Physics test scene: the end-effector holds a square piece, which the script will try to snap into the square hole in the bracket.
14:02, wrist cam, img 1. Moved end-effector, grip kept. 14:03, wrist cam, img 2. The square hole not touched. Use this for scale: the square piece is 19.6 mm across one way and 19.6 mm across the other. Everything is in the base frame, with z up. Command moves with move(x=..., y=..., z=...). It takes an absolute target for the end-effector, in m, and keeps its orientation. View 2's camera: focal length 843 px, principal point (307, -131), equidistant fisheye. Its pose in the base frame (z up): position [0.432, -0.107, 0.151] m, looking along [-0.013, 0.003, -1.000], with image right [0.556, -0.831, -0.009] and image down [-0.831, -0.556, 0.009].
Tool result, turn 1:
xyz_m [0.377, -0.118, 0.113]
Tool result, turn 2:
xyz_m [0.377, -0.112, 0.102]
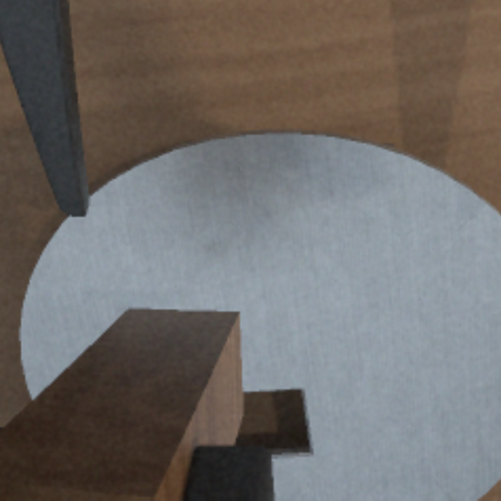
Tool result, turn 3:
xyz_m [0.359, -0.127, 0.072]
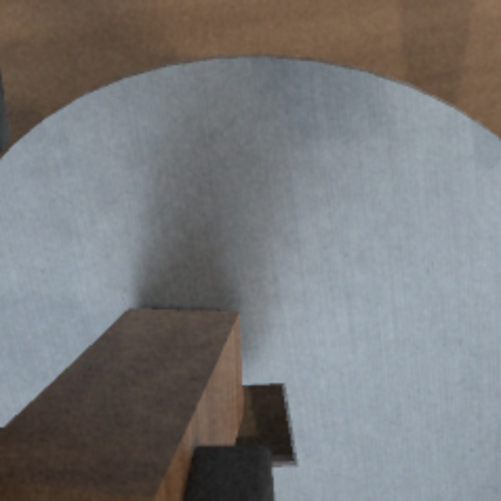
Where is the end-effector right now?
[0.359, -0.127, 0.072]
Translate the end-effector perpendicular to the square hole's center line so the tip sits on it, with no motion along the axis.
move(x=0.348, y=-0.144, z=0.072)
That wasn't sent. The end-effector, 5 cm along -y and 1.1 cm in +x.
move(x=0.370, y=-0.177, z=0.072)
